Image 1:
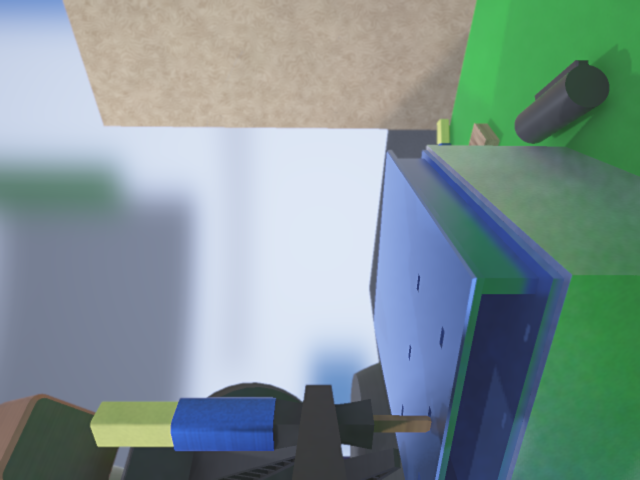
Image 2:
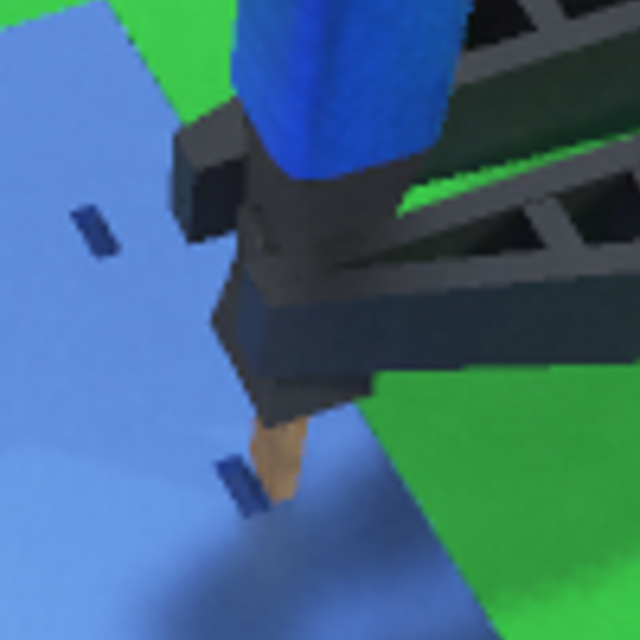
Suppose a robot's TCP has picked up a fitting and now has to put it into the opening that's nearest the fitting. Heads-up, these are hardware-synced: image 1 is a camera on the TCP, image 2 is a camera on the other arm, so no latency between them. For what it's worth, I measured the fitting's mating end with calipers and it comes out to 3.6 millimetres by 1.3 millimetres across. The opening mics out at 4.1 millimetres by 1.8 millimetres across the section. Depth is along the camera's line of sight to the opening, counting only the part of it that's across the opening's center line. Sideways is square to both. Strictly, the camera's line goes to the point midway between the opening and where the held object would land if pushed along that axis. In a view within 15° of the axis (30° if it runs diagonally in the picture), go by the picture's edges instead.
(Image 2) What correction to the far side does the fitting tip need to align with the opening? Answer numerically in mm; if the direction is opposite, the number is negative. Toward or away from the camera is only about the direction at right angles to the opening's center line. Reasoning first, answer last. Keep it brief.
Image 2: tip at (270, 482), opening at (241, 486)
Image 1: tip at (430, 423), opening at (429, 416)
Let g be the gap along the axis, d the offset away from image 2's camera, and s the offset to the right in image 2
s ≈ 1.6 mm
In image 2 it looks 0.4 mm out along the axis: 0.54 g + 0.84 d - 0.01 s = 0.4
In image 1 it looks 0.0 mm out along the axis: 0.97 g - 0.24 d - 0.04 s = 0.0
Solving: g = 0.2 mm, d = 0.4 mm
=> -0.4
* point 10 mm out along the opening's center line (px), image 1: (381, 415)
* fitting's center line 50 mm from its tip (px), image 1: (185, 423)
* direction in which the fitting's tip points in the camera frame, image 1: [1.00, 0.01, 0.01]
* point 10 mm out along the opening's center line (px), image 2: (256, 385)
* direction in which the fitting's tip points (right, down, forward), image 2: [-0.04, 0.50, 0.86]
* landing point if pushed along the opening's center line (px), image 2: (270, 483)
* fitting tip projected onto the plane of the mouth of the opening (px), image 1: (430, 423)
